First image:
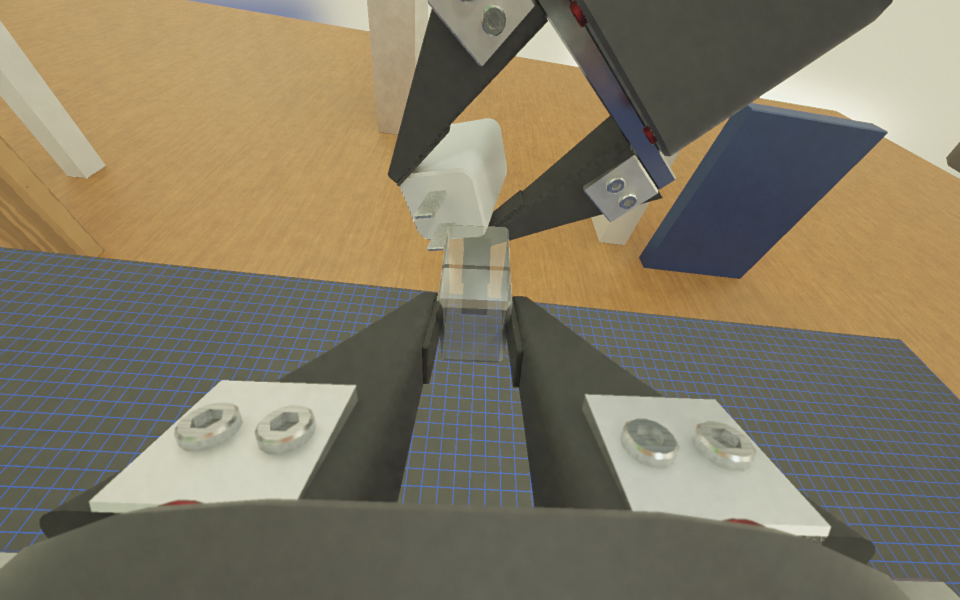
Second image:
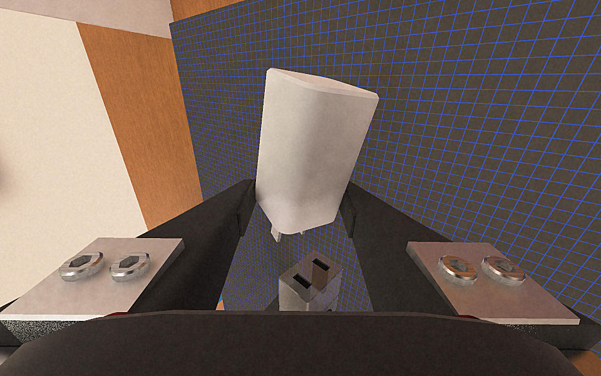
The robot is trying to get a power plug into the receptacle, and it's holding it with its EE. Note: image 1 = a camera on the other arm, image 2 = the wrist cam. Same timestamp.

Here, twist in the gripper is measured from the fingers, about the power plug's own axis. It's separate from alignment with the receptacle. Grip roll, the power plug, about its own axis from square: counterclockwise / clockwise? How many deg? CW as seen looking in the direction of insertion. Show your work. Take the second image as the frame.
Across its tip, its midline runs from [273, 237] to [300, 230]
Square in the fingers, that would run from [272, 231] to [303, 235]
So it's rolled about 31° counterclockwise
Answer: Counterclockwise, 31 degrees
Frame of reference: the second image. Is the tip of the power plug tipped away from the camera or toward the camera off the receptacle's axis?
Away
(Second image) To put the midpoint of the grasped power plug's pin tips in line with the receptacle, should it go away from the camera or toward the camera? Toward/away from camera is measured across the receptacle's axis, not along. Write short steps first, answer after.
The second image: tip at [287, 233], receptacle at [312, 272]
The first image: tip at [429, 233], receptacle at [476, 259]
Let g be the gap along the axis, d the offset away from the second image's camera, and s the offset to the right in the second image
s ≈ -11.6 mm
In the second image it looks 14.9 mm out along the axis: 0.69 g + 0.72 d + 0.06 s = 14.9
In the first image it looks 7.5 mm out along the axis: 0.66 g - 0.57 d - 0.49 s = 7.5
Solving: g = 11.7 mm, d = 10.4 mm
Answer: Toward
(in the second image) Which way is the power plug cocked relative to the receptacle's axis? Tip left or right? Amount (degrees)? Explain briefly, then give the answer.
Tip at [287, 233]
50 mm back along its center line: [312, 125]
If it were straight, that would be at [289, 118]
The difference has a component of 23.3 px right
At about 2.93 px/mm, that's 23.3 / 2.93 = 8.0 mm
Its rear end leans asin(8.0 / 50) = 9° that way, so its tip points left
Answer: Left, 9 degrees
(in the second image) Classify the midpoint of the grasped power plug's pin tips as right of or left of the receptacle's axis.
Left
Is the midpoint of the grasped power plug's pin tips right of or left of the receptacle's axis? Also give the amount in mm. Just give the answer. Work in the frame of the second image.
Left, 11.6 mm
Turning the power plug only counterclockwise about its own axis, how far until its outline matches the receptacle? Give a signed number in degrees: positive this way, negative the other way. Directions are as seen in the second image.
15
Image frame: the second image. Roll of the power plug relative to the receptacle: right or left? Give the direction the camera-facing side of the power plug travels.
Left
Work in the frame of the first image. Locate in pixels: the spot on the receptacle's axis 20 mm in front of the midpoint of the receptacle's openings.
[478, 220]
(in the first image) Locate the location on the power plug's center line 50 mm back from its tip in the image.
[466, 166]
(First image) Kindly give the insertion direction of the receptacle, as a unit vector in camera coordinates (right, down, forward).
[-0.02, 0.75, -0.67]
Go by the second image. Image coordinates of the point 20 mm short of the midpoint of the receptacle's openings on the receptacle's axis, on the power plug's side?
[315, 234]
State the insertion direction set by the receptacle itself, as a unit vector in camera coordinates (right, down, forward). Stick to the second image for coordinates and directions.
[-0.04, 0.90, 0.43]
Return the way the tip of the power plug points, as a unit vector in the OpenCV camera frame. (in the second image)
[-0.19, 0.83, 0.53]
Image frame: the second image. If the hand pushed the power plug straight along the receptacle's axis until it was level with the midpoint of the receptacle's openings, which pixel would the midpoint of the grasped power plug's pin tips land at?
[287, 253]
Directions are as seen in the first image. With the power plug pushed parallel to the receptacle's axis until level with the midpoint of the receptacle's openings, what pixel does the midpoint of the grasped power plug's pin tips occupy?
[425, 257]
